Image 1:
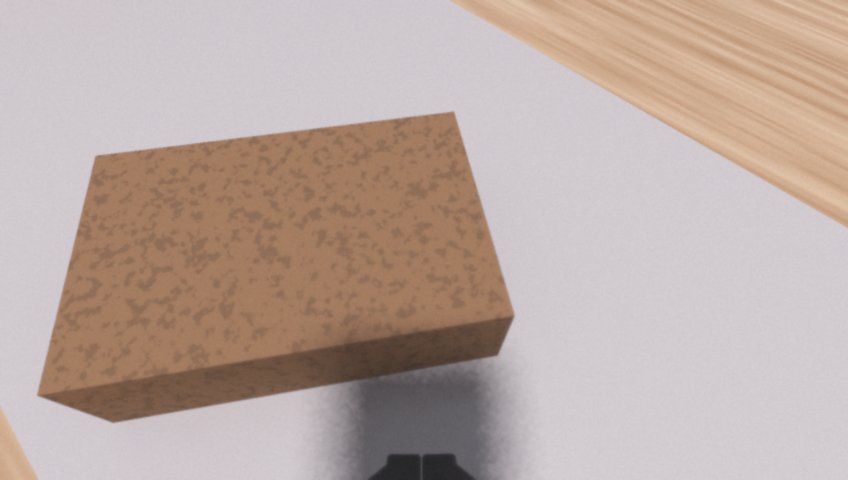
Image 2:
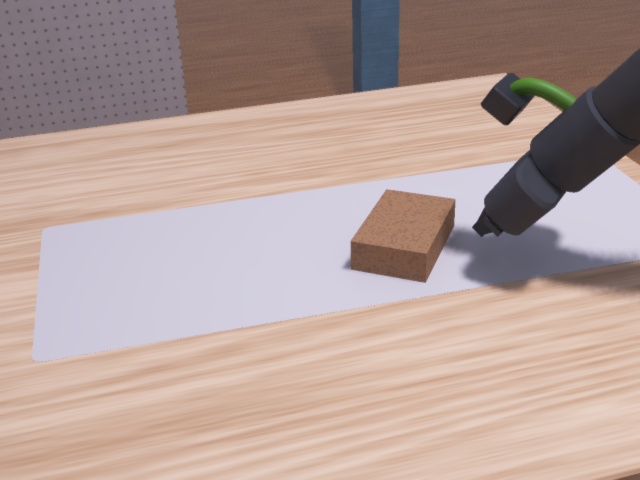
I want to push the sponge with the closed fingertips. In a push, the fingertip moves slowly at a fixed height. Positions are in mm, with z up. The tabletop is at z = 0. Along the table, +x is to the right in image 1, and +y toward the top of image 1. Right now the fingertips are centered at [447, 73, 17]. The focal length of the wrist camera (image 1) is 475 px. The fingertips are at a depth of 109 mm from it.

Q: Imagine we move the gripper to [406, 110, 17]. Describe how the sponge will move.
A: It slides, and turns clockwise by about 15° (seen from above).
